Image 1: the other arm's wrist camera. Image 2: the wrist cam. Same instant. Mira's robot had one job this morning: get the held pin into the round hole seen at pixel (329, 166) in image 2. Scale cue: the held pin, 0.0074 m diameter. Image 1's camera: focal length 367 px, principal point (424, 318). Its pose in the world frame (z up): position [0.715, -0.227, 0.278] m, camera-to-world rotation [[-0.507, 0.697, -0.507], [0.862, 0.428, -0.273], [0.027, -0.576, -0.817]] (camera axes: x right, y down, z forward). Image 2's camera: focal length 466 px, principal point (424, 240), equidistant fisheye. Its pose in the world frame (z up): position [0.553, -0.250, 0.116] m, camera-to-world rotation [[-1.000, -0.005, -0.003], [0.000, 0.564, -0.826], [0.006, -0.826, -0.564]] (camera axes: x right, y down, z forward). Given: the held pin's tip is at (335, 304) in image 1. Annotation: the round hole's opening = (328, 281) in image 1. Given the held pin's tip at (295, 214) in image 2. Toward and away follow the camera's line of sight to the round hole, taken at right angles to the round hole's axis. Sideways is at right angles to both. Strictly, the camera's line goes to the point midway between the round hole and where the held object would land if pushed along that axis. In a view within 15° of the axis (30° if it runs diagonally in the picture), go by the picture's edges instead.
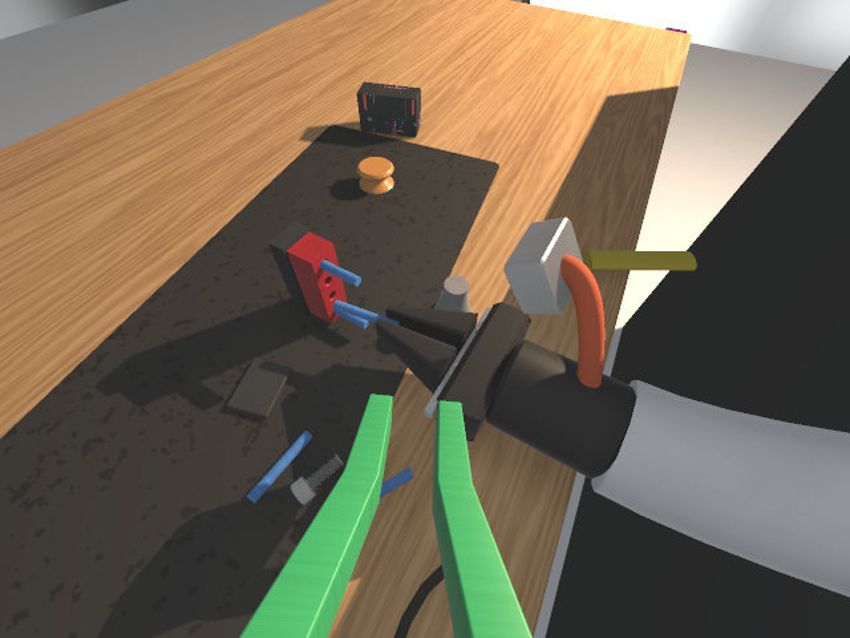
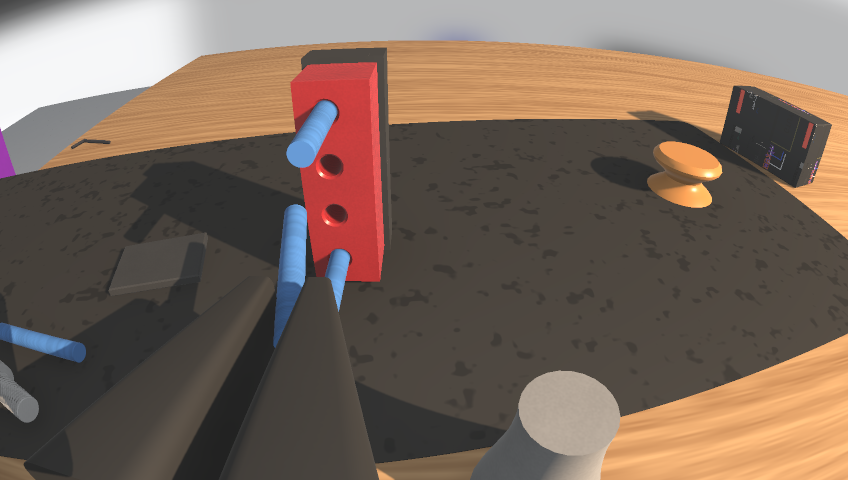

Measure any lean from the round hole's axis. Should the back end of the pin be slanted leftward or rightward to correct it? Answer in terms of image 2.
It should be slanted leftward.
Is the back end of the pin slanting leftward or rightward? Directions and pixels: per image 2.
It slants rightward.
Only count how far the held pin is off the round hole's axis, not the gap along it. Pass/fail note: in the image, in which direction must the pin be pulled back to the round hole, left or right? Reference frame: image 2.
Right
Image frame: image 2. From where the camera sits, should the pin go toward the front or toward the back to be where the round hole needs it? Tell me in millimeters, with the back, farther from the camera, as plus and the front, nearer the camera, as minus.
-14.0 mm
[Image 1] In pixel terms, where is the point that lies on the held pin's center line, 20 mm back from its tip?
(358, 312)
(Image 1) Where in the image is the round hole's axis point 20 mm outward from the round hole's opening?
(348, 291)
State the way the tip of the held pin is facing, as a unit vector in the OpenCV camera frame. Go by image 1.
[-0.94, -0.33, 0.13]
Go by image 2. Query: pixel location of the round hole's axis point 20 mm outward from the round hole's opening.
(317, 195)
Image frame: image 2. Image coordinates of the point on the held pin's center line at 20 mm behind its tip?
(293, 252)
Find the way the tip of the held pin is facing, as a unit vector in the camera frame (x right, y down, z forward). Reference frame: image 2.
[-0.18, -0.60, 0.78]
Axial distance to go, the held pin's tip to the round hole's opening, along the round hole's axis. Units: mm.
12.9 mm
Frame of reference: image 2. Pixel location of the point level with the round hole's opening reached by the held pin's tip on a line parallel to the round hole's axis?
(304, 194)
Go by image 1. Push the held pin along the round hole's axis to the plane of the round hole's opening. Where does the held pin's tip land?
(323, 297)
